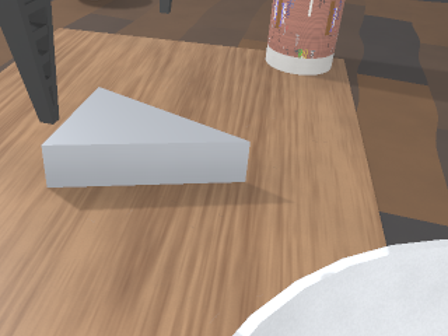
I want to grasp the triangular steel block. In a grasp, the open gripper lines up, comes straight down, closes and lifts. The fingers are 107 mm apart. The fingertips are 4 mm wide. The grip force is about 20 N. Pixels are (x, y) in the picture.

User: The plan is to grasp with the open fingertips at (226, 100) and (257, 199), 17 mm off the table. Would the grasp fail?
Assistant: Yes.
